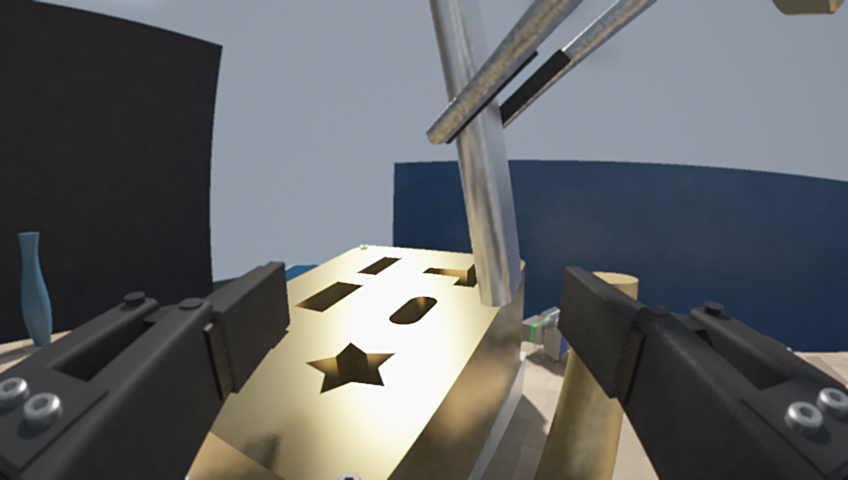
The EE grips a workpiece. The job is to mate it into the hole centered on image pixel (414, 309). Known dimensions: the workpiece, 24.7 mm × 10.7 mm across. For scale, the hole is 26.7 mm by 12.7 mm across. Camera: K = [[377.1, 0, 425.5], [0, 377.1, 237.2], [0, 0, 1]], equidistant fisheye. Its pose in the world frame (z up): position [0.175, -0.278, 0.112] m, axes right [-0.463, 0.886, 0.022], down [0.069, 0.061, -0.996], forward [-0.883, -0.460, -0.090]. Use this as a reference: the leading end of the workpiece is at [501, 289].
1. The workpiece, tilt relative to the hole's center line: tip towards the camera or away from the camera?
away
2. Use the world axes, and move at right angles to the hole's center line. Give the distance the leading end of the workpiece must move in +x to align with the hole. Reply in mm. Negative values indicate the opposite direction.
+2.4
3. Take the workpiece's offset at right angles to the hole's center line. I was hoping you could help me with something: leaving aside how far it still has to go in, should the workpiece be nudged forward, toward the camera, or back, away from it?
back
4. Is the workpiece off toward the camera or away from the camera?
toward the camera
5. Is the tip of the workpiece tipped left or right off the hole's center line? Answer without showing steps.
right
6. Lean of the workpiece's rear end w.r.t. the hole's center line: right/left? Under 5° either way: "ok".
left
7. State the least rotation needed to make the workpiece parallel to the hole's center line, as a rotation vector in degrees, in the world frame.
[-5, -5, 1]
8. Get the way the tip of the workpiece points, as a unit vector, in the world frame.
[-0.27, 0.09, -0.96]
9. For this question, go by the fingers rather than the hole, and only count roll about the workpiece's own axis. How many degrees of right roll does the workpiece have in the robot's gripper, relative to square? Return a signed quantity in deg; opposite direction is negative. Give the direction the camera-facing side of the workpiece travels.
+15
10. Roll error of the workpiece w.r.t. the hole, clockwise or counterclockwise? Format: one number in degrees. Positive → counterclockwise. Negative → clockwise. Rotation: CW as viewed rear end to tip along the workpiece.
0
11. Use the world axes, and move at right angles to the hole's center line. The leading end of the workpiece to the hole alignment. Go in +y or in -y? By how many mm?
33.4 mm -y
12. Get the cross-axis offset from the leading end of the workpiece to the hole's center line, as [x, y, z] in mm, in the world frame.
[2.4, -33.4, -0.2]
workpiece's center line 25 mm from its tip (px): [492, 218]
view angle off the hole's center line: 64°
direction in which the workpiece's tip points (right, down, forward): [0.18, 0.94, 0.29]
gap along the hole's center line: 12.0 mm
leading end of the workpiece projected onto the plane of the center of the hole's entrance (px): [501, 320]
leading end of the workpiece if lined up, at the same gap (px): [411, 280]
